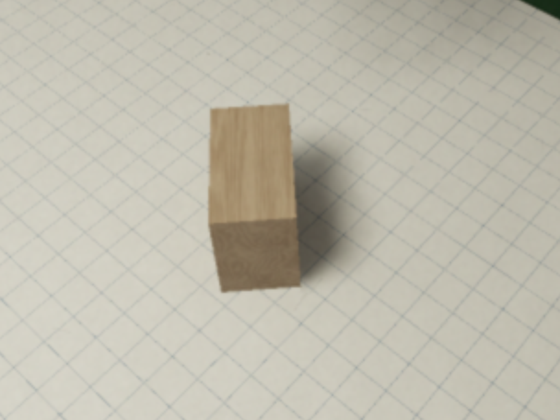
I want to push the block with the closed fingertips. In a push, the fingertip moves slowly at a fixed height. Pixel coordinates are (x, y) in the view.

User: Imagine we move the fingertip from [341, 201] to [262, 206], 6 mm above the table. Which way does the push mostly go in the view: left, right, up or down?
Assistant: left

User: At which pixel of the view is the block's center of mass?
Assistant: [255, 197]

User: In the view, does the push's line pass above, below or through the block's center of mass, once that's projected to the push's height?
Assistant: Above it

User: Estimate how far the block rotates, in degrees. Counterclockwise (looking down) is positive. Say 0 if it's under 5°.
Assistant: 39
